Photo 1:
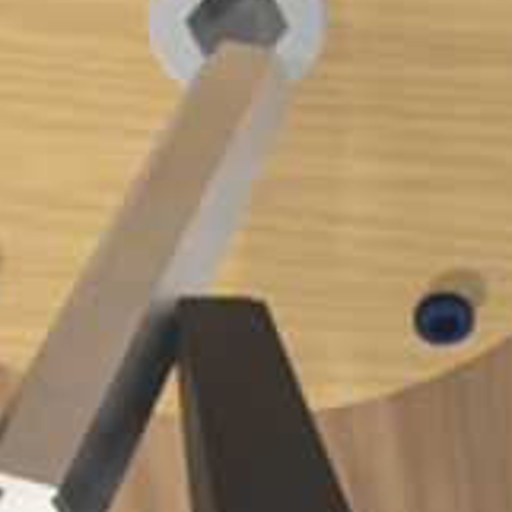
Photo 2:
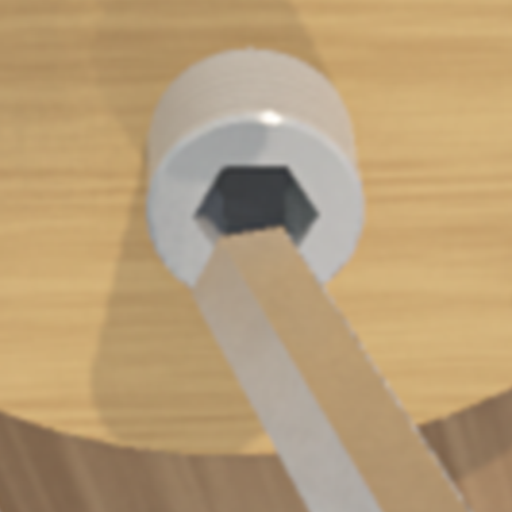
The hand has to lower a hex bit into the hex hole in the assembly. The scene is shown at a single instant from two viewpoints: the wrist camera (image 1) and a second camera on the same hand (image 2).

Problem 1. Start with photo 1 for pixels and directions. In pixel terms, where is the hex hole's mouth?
(237, 24)
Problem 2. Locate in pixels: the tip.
(246, 81)
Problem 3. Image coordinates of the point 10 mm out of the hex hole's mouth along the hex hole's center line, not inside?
(238, 79)
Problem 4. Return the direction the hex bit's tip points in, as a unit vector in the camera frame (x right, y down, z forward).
[0.35, -0.55, 0.76]
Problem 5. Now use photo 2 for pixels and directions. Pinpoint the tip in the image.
(250, 278)
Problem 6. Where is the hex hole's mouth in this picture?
(256, 215)
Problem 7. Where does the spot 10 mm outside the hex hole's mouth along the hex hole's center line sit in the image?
(260, 283)
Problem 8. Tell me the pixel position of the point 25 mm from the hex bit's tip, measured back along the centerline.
(368, 473)
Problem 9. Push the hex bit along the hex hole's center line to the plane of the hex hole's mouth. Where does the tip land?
(247, 212)
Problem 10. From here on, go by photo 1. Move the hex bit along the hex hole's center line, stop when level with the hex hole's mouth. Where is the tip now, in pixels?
(244, 27)
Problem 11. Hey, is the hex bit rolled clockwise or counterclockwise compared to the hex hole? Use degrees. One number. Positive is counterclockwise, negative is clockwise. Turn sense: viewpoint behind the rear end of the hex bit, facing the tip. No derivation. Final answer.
0.5
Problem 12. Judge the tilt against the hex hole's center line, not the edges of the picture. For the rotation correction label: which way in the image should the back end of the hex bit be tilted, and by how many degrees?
Right, 14.8°
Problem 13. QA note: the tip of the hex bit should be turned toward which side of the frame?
Left
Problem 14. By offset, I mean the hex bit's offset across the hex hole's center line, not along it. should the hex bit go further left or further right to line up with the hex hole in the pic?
further left
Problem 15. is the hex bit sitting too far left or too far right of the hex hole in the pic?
too far right
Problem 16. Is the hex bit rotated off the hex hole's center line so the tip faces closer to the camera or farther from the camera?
farther
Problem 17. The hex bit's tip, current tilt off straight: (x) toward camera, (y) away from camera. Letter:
y
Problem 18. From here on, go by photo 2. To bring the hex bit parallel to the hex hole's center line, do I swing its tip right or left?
right
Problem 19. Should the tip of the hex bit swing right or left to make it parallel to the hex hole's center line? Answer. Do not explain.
right
